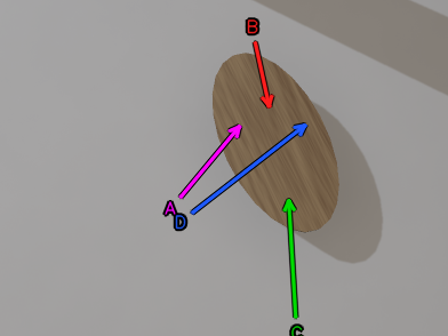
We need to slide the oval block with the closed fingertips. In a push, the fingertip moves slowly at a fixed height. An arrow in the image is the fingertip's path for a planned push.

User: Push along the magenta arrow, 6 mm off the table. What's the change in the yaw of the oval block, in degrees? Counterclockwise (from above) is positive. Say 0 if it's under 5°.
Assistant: -20
